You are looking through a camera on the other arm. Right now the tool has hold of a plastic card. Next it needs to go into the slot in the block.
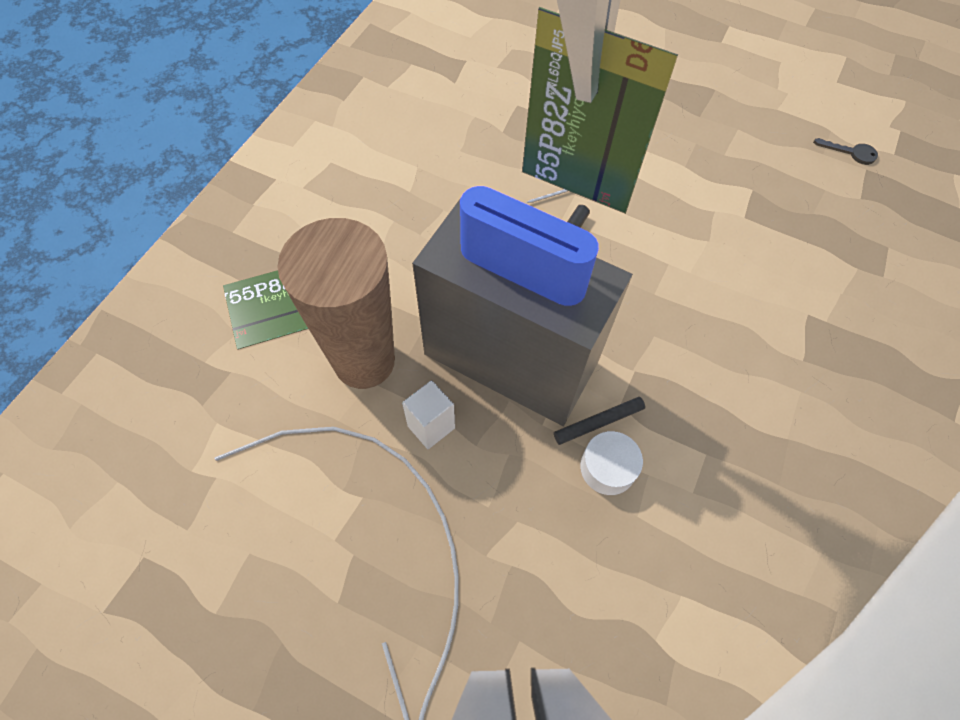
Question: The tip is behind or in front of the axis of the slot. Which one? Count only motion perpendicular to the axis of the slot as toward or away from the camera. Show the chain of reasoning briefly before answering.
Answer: Tip at (573, 192), slot at (525, 226)
Gap along the axis ≈ 8.5 mm
Pushed straight in, it lands at (570, 204)
Its miss has a component of 28.9 px away from the viewer
Scale that way ≈ 1.64 px/mm
Offset = 28.9 / 1.64 = 17.6 mm
So: behind
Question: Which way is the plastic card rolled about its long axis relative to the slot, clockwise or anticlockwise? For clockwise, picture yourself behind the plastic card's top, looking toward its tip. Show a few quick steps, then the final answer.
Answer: Across its tip, its midline runs from (524, 173) to (623, 212)
Matched to the slot, that would run from (525, 171) to (622, 213)
So it's rolled about 2° anticlockwise
So: anticlockwise
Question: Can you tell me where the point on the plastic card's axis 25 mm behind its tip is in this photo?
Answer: (581, 154)
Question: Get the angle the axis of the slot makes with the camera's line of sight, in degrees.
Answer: 38
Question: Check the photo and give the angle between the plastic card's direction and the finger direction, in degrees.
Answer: 9
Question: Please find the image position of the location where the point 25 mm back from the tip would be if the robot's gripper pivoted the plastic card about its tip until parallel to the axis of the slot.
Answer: (581, 154)
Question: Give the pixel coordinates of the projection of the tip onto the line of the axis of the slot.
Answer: (526, 215)
